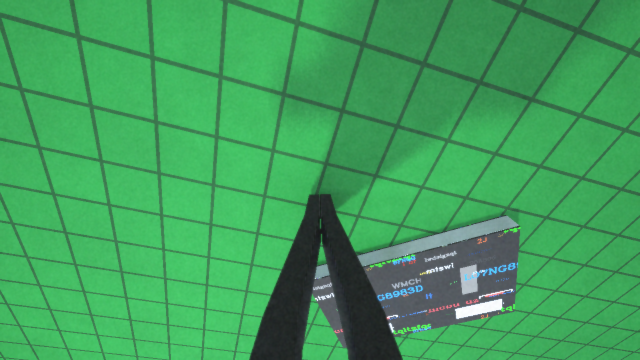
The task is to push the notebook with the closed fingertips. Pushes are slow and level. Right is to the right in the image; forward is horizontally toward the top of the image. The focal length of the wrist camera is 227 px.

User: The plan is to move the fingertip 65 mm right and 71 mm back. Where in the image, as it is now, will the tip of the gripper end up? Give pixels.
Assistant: (400, 280)

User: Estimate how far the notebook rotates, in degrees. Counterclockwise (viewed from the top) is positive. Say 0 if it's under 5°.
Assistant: 0
